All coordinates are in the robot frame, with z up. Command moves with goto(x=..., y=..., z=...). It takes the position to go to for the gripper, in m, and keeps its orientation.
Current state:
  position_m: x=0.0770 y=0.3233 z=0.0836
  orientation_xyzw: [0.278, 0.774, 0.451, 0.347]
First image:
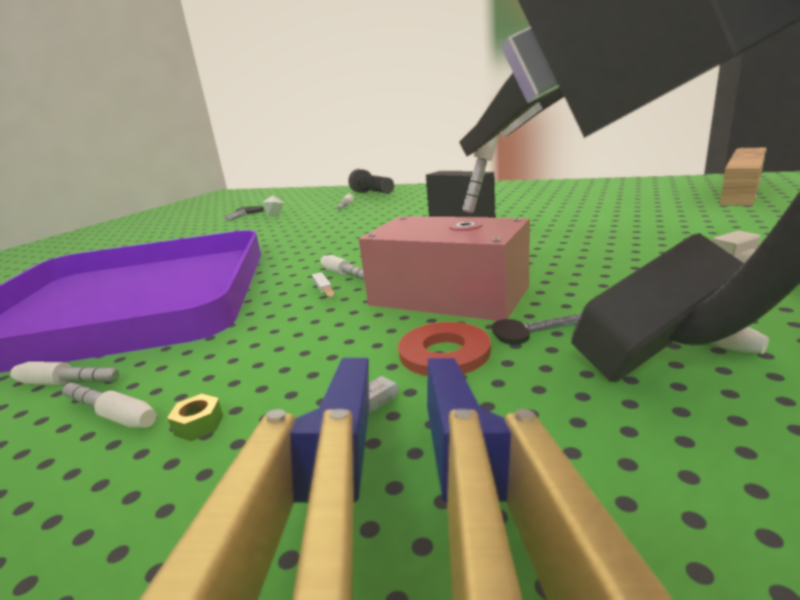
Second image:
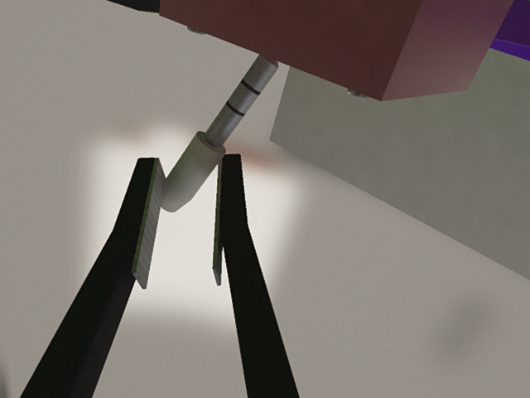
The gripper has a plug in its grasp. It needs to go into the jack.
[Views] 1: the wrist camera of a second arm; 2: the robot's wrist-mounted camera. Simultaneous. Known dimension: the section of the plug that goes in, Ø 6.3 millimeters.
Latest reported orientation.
[0.278, 0.774, 0.451, 0.347]

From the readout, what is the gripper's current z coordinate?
0.0836 m
